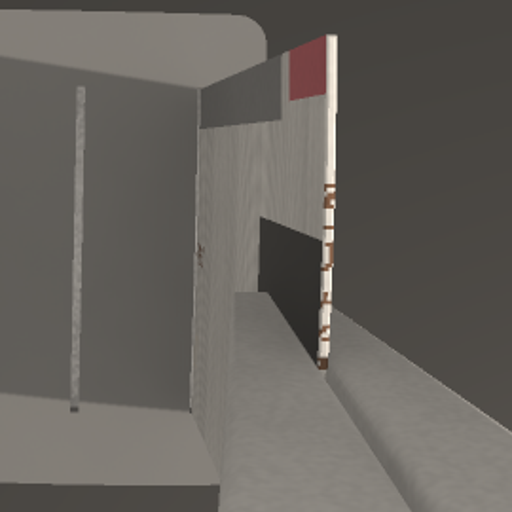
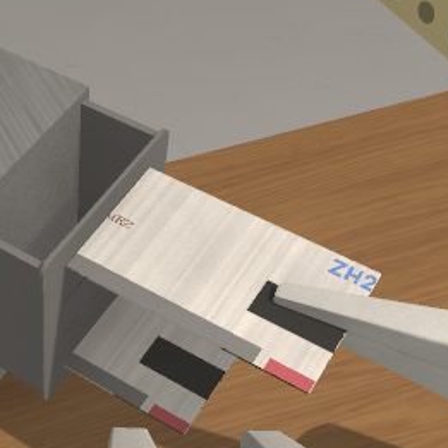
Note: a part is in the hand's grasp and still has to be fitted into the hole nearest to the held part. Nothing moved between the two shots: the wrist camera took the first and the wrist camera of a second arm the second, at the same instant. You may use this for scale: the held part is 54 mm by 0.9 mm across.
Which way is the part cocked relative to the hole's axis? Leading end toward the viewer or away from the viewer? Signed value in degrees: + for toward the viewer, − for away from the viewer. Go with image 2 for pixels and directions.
0.1
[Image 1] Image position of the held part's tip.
(199, 253)
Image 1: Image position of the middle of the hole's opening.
(198, 253)
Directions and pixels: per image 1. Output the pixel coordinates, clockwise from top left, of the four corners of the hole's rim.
(198, 94), (206, 94), (197, 407), (189, 407)
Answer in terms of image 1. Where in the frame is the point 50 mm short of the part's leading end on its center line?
(250, 298)
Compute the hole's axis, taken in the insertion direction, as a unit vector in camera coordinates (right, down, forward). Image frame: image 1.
[0.00, 0.03, 1.00]
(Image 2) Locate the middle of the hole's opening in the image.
(108, 215)
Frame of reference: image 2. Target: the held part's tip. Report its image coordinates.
(109, 215)
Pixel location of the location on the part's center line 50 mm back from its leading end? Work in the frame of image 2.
(241, 280)
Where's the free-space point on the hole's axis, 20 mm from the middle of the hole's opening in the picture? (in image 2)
(159, 240)
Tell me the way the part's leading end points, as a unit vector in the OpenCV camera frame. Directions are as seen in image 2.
[-0.81, -0.43, 0.40]
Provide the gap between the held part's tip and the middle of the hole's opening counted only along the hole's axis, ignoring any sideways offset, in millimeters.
0.2 mm
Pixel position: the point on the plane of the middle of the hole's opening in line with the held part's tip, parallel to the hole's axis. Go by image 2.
(108, 215)
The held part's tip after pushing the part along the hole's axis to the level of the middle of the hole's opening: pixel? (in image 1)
(199, 253)
